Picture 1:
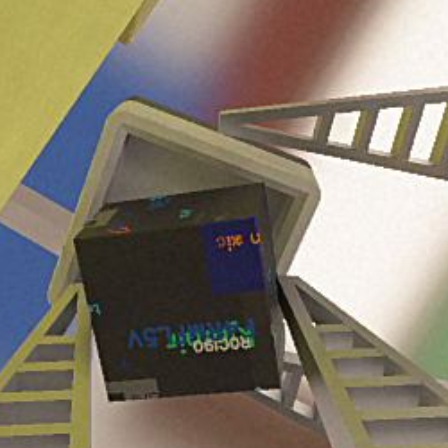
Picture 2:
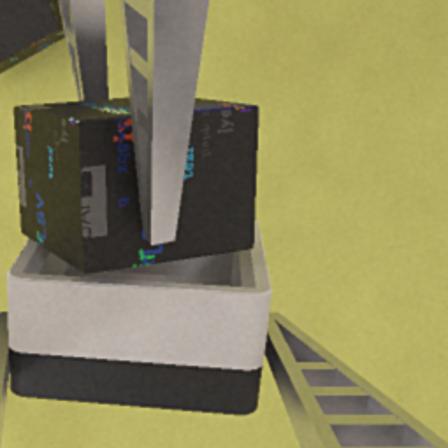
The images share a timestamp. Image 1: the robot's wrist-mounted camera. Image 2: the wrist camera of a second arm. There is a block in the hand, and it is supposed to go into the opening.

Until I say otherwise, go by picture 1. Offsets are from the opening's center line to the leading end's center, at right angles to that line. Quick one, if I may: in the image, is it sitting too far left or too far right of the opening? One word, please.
right
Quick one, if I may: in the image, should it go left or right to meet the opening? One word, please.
left
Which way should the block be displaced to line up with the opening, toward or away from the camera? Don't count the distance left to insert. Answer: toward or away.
toward
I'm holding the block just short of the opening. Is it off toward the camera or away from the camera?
It's off away from the camera.
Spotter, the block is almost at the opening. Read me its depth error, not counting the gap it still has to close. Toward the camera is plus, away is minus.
-3 mm
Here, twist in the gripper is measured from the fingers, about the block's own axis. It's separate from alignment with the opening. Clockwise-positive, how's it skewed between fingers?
-9°
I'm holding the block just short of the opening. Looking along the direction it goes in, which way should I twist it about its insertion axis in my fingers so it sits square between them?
Clockwise
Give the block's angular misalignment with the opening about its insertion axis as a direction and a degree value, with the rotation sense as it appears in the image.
anticlockwise 30 deg
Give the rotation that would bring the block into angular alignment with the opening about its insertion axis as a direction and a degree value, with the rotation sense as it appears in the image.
clockwise 30 deg
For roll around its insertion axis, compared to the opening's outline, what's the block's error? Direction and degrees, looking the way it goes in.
Counterclockwise 30°
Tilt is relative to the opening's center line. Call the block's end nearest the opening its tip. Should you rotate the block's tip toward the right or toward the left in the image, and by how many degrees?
Toward the left, 5°
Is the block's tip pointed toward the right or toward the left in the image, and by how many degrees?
Toward the right, 5°
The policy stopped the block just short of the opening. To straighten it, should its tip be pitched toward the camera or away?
Its tip should be pitched away from the camera.
